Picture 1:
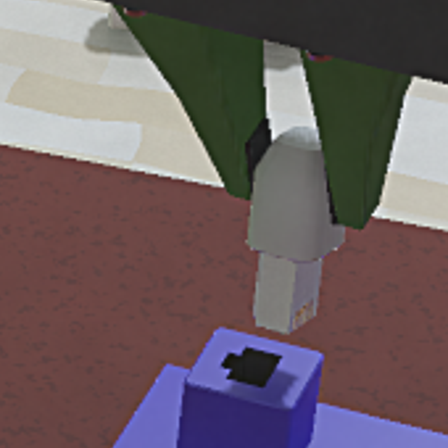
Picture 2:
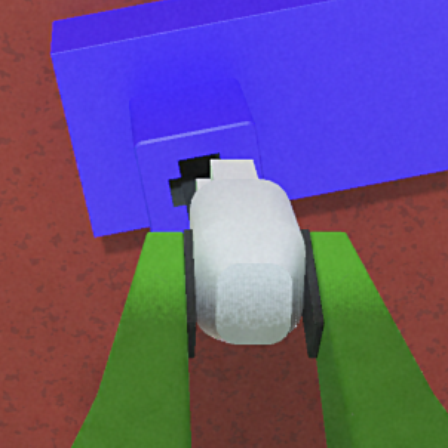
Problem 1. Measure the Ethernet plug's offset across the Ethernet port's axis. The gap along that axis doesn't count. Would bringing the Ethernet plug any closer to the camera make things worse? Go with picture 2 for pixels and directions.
Yes
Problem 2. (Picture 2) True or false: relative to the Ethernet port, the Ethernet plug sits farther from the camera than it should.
False
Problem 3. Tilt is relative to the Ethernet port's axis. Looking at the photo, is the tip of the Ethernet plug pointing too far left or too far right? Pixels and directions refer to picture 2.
It's pointing too far right.
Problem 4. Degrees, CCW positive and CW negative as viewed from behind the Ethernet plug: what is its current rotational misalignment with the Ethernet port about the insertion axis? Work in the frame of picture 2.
-10°
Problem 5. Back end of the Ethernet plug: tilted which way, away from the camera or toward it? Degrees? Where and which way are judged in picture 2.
Toward the camera, 9°
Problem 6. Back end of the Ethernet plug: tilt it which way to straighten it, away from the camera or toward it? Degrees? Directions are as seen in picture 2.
Away from the camera, 9°
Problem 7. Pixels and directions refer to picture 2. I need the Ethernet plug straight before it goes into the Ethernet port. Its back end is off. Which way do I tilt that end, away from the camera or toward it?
Away from the camera.
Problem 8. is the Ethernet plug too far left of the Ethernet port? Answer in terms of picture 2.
no
